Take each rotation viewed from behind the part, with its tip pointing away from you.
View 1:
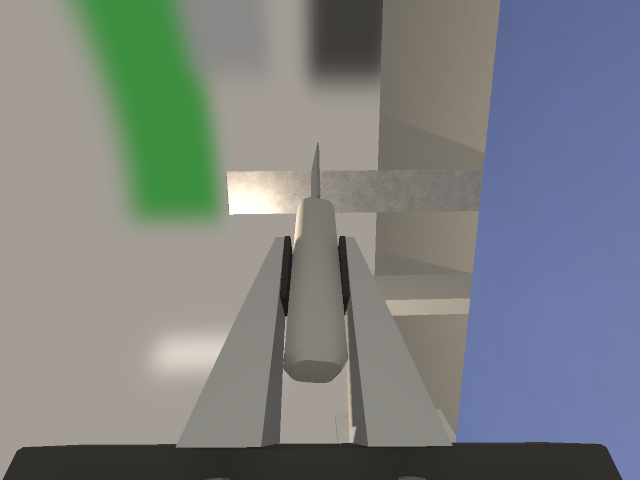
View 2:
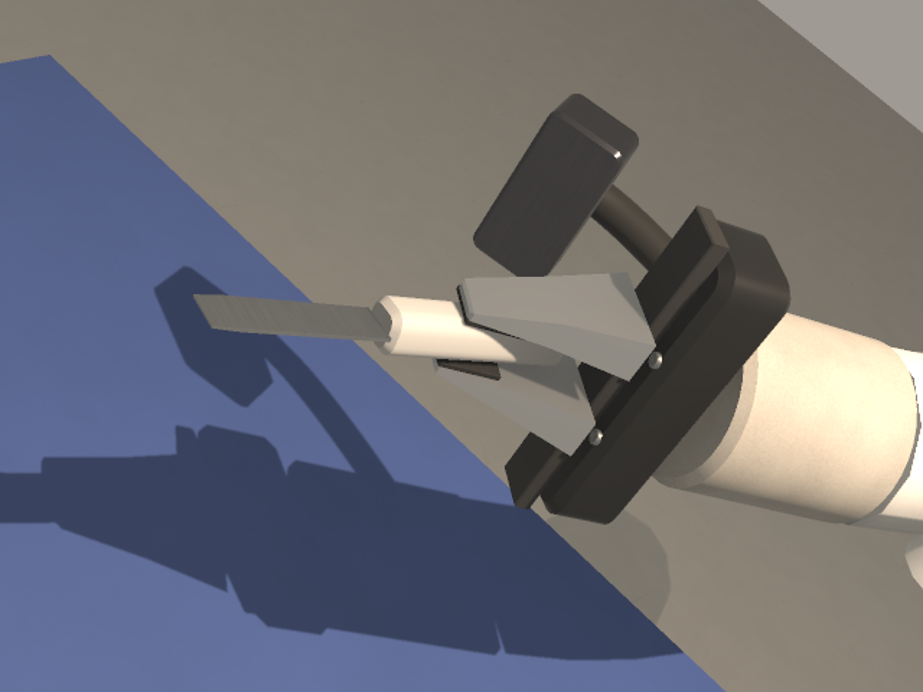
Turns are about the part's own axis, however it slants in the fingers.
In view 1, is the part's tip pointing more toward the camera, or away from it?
away

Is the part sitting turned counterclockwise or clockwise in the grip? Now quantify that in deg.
clockwise, 11.2°
